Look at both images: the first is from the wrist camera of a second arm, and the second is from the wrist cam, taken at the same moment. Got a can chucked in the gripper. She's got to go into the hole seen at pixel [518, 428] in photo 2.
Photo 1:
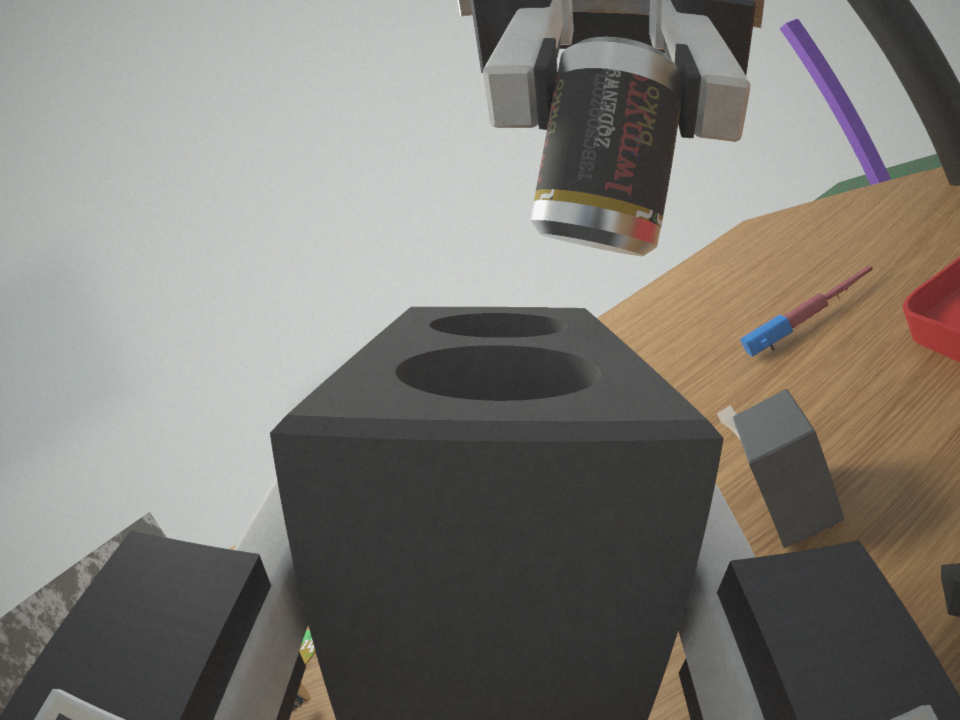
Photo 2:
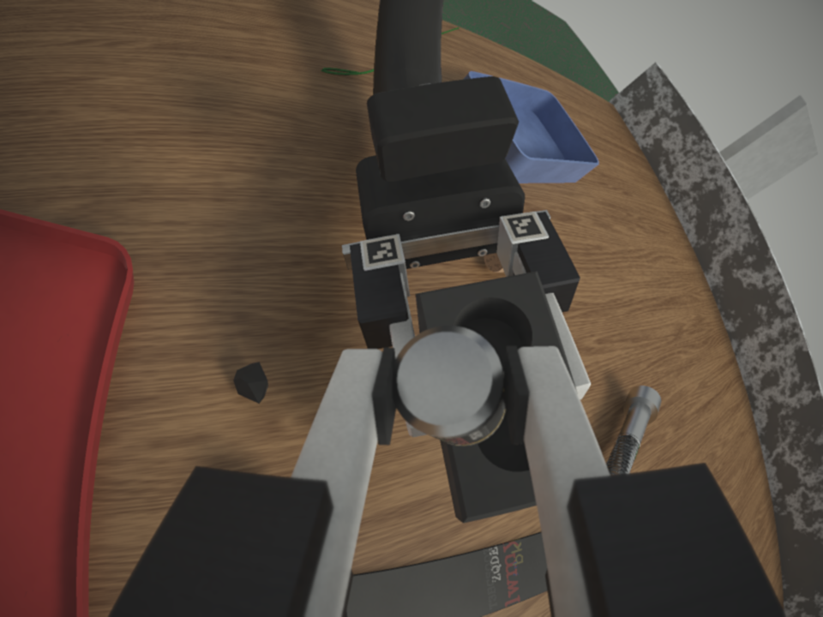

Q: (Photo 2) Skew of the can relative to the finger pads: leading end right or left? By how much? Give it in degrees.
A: 8° right
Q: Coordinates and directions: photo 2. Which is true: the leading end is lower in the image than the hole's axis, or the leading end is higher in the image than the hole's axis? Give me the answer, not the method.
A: Higher
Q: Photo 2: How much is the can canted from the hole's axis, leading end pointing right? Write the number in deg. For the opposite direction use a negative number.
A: 10
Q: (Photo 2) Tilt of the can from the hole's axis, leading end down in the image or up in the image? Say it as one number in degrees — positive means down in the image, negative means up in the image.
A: -4
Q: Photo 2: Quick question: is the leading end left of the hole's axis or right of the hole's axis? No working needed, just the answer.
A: Left
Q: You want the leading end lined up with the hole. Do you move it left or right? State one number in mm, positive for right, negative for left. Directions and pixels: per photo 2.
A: 17.0
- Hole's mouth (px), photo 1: [498, 323]
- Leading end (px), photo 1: [591, 244]
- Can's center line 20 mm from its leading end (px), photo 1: [611, 134]
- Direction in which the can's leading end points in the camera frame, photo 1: [-0.18, 0.96, 0.21]
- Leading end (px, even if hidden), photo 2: [464, 404]
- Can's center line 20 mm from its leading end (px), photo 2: [454, 391]
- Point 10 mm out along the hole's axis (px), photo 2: [524, 422]
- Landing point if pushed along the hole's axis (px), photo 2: [461, 416]
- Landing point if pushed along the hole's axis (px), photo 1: [588, 332]
